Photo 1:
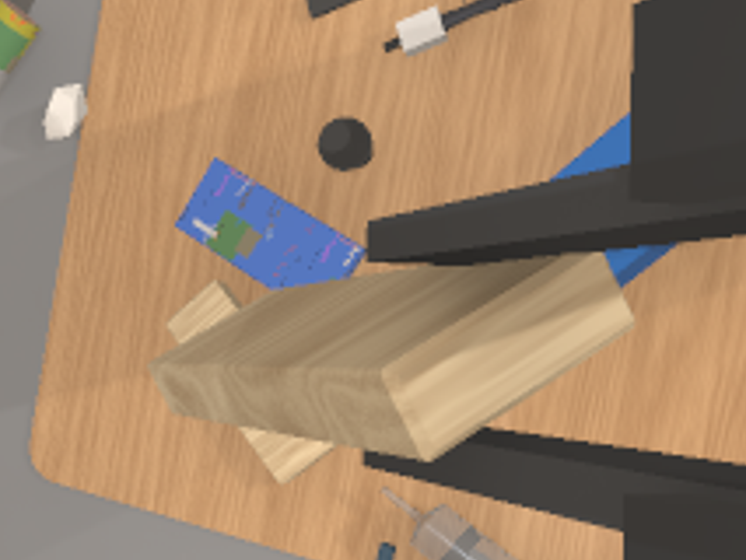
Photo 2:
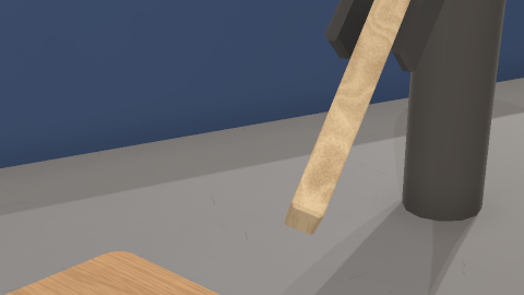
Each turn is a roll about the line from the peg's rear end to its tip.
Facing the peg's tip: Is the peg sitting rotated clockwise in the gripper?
Yes
